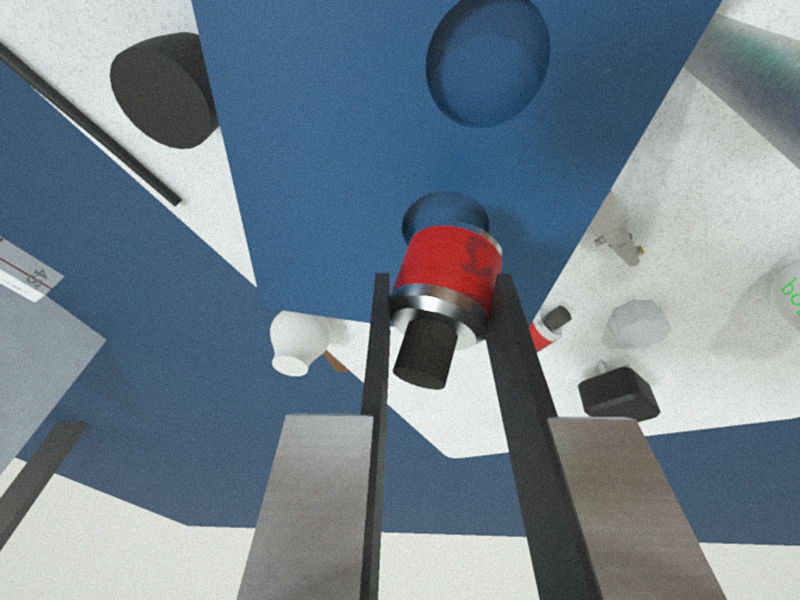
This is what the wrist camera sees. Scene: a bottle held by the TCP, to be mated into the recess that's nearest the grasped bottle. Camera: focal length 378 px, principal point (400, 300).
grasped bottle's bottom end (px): (457, 246)
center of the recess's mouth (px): (444, 229)
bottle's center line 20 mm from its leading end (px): (438, 311)
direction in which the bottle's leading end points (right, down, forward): [0.30, -0.84, 0.45]
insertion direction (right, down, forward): [0.09, -0.72, 0.68]
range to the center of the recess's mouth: 11.7 cm
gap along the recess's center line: 15.1 mm
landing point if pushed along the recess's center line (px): (457, 213)
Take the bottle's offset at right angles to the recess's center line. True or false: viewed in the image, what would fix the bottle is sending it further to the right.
False
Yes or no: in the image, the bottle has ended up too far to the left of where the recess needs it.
No
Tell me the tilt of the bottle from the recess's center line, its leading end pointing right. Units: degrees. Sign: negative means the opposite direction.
14
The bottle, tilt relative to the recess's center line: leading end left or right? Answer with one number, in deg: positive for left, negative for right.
-14
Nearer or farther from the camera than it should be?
nearer
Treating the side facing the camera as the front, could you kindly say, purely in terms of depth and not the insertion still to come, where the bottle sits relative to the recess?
In front of it
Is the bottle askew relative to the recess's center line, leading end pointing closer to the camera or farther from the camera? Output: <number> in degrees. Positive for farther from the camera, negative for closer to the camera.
-14
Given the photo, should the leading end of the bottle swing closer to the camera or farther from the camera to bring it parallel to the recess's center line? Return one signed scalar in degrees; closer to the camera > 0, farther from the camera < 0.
-14
